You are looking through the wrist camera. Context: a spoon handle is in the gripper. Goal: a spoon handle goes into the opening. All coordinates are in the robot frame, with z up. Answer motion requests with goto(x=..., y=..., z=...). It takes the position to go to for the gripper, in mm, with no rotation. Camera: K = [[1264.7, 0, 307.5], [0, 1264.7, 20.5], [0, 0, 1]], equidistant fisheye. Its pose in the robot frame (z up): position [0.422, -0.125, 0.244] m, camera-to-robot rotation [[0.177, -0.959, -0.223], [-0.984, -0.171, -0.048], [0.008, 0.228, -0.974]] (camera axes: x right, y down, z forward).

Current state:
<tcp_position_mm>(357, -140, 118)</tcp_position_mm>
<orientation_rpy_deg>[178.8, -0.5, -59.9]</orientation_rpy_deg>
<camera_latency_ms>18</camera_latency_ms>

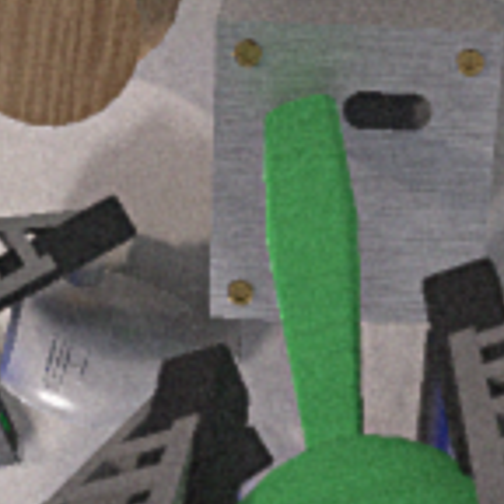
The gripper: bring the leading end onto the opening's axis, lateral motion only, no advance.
goto(x=359, y=-155, z=118)
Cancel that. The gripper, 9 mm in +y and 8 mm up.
goto(x=357, y=-131, z=126)
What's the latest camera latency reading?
18 ms
